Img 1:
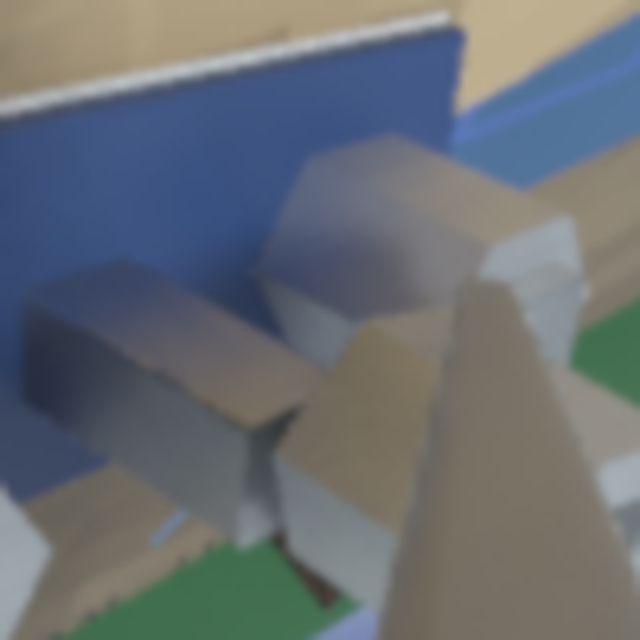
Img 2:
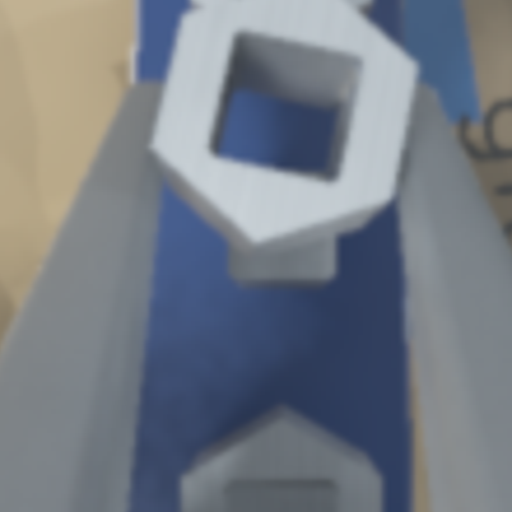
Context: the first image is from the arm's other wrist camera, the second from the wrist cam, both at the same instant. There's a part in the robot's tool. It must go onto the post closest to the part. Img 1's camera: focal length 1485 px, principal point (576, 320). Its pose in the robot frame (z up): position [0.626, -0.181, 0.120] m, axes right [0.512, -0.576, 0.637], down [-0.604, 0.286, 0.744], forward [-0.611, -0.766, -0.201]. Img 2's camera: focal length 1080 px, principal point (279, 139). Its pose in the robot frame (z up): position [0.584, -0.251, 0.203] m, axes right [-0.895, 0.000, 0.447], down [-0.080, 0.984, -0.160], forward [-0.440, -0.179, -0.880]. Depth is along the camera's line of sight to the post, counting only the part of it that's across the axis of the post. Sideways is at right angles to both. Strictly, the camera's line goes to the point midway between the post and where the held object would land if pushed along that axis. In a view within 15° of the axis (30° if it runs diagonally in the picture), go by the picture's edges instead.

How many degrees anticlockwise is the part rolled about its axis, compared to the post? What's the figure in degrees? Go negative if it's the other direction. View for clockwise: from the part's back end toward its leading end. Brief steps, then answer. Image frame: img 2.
Across its leading end, its midline runs from (180, 130) to (370, 172)
Matched to the post, that would run from (177, 150) to (372, 152)
So it's rolled about 12° clockwise
=> -12

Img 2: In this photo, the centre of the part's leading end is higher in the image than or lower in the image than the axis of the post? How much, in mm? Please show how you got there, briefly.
Leading end at (275, 151), post at (281, 225)
Gap along the axis ≈ 0.7 mm
Pushed straight on, it lands at (275, 152)
Its miss has a component of 73.0 px toward the top of the picture
Scale that way ≈ 8.21 px/mm
Offset = 73.0 / 8.21 = 8.9 mm
=> higher, 8.9 mm

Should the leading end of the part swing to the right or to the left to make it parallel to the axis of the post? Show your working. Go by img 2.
Leading end at (275, 151)
20 mm back along its center line: (283, 118)
If it were straight, that would be at (274, 118)
The difference has a component of 8.9 px to the right
At about 9.74 px/mm, that's 8.9 / 9.74 = 0.9 mm
Its back end leans asin(0.9 / 20) = 3° that way, so its leading end points to the left
=> right

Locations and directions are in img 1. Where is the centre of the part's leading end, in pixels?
(372, 425)

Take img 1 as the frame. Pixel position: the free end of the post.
(296, 464)

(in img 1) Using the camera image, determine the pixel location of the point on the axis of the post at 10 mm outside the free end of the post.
(380, 516)

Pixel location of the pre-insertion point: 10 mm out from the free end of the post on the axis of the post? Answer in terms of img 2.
(281, 216)

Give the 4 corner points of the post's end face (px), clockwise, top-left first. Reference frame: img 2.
(229, 173), (334, 173), (335, 278), (228, 278)

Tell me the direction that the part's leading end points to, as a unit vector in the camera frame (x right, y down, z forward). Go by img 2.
[-0.05, 0.18, 0.98]

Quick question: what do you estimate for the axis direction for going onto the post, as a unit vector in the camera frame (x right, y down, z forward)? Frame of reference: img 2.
[0.00, 0.18, 0.98]

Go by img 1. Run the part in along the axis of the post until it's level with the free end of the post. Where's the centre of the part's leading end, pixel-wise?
(366, 422)
